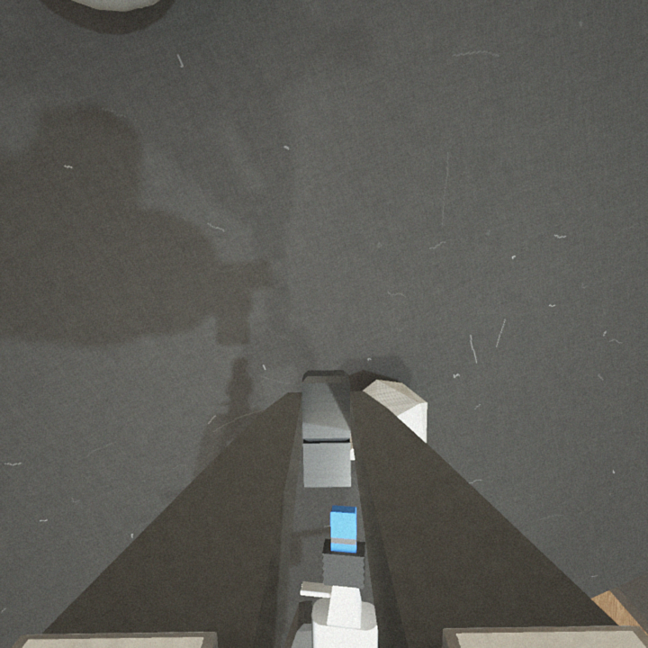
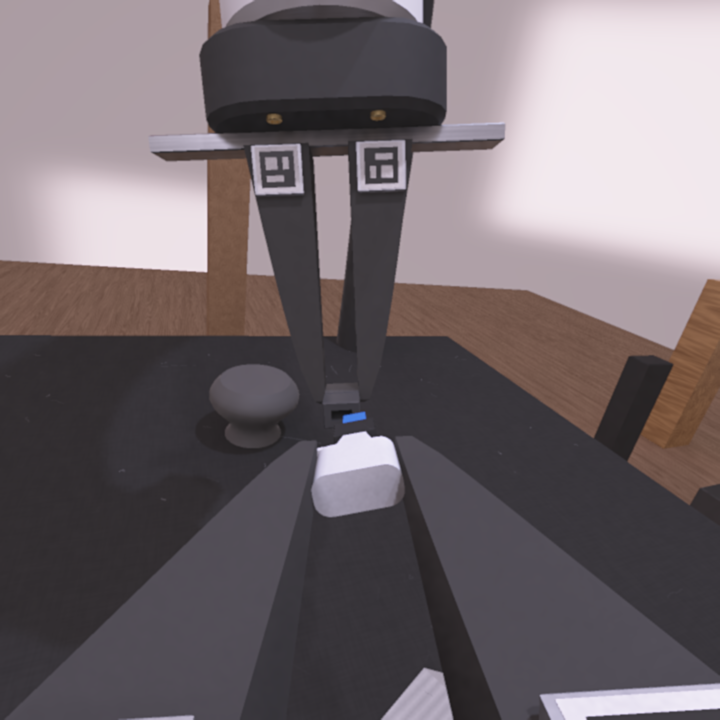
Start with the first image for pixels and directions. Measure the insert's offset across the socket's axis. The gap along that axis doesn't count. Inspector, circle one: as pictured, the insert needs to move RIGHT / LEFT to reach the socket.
Left

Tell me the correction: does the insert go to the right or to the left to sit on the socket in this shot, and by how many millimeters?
To the left, 4.9 millimeters

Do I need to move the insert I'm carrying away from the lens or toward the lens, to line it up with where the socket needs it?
I need to move it away from the lens.

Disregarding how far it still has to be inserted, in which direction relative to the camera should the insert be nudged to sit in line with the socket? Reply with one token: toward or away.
away

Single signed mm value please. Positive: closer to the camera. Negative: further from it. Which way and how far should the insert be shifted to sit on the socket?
-1.3
